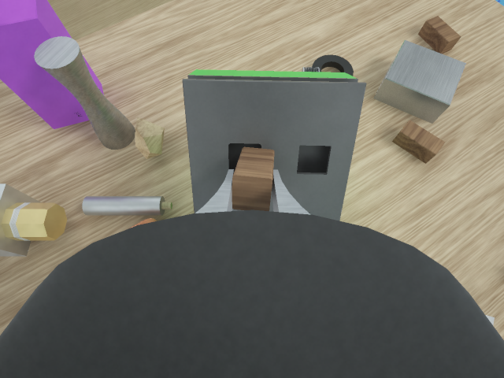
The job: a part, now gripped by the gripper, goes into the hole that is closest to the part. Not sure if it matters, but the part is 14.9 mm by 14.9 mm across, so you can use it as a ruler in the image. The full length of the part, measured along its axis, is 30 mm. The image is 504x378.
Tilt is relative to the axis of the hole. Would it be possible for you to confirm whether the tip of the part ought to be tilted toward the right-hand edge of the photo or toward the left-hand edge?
It ought to be tilted toward the left-hand edge.

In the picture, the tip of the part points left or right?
right

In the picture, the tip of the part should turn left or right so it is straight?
left

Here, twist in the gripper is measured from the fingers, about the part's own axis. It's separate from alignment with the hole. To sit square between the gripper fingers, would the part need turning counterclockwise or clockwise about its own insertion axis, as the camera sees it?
Counterclockwise

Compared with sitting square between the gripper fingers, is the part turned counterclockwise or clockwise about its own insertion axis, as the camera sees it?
Clockwise

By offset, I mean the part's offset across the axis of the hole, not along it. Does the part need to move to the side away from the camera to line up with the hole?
No

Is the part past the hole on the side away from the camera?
Yes

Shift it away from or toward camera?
Toward

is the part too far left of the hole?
no

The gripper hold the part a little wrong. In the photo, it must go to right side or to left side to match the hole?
Left side

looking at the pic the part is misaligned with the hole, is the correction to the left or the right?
to the left
